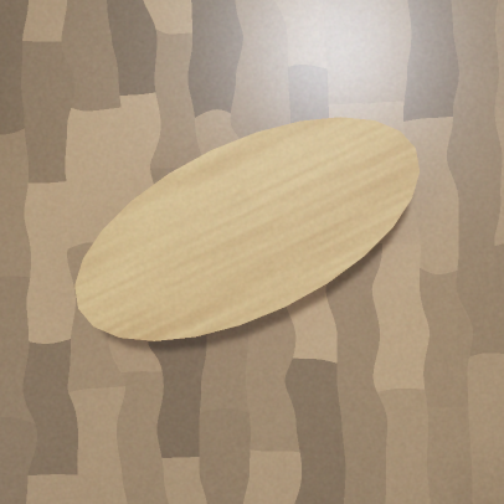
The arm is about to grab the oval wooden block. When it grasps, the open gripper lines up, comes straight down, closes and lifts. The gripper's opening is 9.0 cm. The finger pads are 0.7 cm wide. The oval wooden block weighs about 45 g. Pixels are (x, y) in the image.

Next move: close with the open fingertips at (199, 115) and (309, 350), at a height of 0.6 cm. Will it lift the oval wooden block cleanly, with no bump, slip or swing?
Yes
